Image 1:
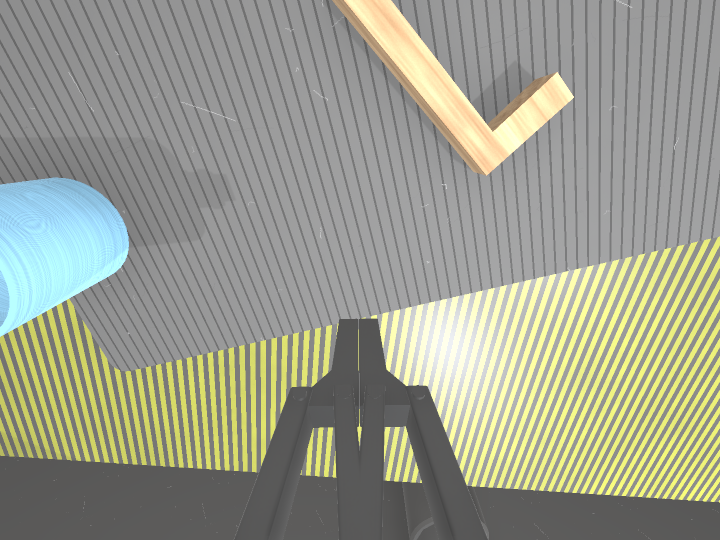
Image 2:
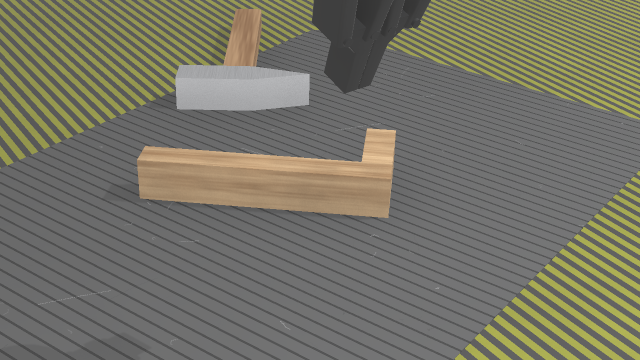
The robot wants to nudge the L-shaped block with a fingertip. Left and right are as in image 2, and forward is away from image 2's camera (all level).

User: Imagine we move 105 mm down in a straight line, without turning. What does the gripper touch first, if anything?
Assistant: Nothing
